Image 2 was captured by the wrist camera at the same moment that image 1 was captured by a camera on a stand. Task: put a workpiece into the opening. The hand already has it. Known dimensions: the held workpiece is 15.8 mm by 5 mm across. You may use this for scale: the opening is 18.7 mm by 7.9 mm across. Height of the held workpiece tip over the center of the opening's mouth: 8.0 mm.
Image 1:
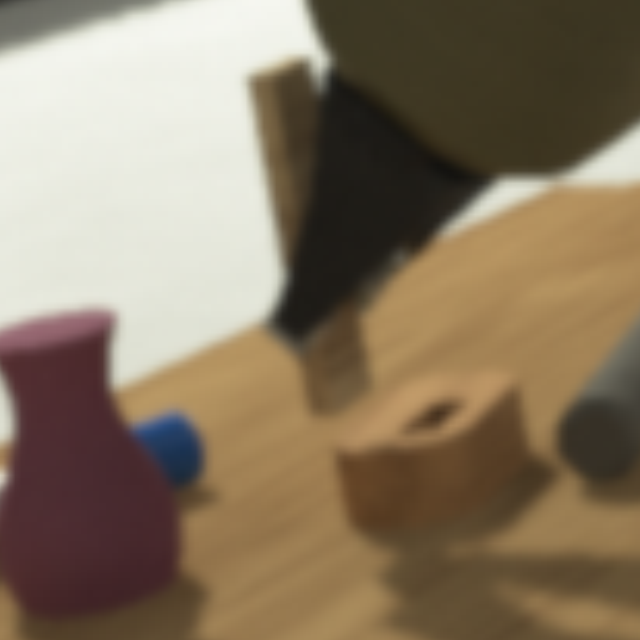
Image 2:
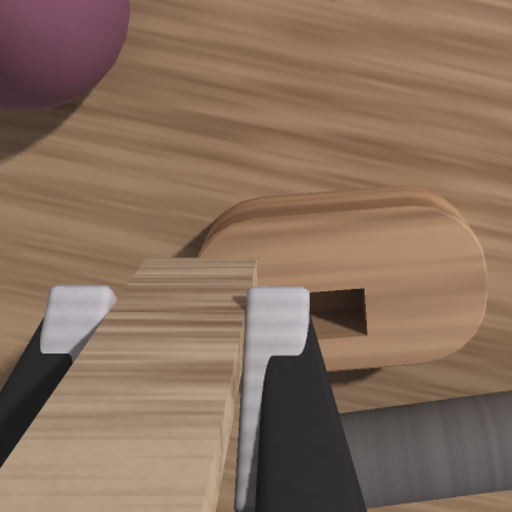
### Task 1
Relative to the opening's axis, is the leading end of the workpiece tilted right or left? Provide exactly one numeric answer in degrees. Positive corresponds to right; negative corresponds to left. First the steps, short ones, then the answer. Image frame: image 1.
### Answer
Leading end at (342,403)
50 mm back along its center line: (290,129)
If it were straight, that would be at (292,130)
The difference has a component of 1.4 px left
At about 5.8 px/mm, that's 1.4 / 5.8 = 0.2 mm
Its back end leans asin(0.2 / 50) = 0° that way
So: 0

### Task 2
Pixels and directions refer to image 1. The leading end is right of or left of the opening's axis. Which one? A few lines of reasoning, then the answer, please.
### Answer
Leading end at (342,403), opening at (433,417)
Gap along the axis ≈ 8.0 mm
Pushed straight in, it lands at (350,446)
Its miss has a component of 87.6 px left
Scale that way ≈ 5.66 px/mm
Offset = 87.6 / 5.66 = 15.5 mm
So: left

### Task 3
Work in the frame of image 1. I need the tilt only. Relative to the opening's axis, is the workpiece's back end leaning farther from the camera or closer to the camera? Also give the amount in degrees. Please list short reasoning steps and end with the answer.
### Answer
If it were straight, the workpiece would be seen about 76° from end-on
It's seen about 76° from end-on
Its back end leans 76 - 76 = 0°
So: 0°

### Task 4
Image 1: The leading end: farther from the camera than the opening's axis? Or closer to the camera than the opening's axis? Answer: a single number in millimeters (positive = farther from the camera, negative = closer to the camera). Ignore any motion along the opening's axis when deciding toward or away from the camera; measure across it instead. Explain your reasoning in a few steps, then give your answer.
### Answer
Image 1: leading end at (342,403), opening at (433,417)
Image 2: leading end at (202,274), opening at (306,316)
Let g be the gap along the axis, d the offset away from image 1's camera, and s the offset to the right in image 1
s ≈ -15.5 mm
In image 1 it looks 5.4 mm out along the axis: 0.97 g + 0.26 d = 5.4
In image 2 it looks -15.2 mm across the axis (right is positive): 0.87 d + 0.49 s = -15.2
Solving: g = 7.9 mm, d = -8.7 mm
So: -8.7

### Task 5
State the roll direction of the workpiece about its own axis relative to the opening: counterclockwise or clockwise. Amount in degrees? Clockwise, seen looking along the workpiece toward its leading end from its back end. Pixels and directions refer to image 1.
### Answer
clockwise, 5°

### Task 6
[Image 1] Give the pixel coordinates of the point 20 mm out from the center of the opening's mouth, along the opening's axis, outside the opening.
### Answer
(414,310)

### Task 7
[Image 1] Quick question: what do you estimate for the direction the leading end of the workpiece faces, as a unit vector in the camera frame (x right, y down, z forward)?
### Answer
[0.16, 0.98, 0.15]

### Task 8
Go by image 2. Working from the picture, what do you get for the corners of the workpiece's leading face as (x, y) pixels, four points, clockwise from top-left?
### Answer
(146,257), (256,257), (257,291), (147,291)

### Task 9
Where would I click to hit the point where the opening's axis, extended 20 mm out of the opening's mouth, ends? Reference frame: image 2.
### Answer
(305,374)

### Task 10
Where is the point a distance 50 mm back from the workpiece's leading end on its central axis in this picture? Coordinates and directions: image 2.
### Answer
(117,473)

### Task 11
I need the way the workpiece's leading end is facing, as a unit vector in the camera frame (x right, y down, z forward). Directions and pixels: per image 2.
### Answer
[-0.01, -0.22, 0.98]

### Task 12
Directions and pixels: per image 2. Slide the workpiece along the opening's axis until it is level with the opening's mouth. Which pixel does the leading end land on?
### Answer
(209,257)

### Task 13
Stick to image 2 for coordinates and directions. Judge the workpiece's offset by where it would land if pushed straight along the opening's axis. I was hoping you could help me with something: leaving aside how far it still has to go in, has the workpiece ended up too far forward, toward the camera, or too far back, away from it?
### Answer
forward

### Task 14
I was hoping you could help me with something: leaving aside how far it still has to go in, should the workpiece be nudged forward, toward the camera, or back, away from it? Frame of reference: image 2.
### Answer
back

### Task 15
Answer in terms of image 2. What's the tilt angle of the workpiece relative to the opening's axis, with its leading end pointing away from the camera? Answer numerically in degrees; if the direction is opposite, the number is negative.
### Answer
1

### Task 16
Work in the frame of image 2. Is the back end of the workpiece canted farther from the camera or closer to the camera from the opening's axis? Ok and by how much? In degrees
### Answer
closer, 1°
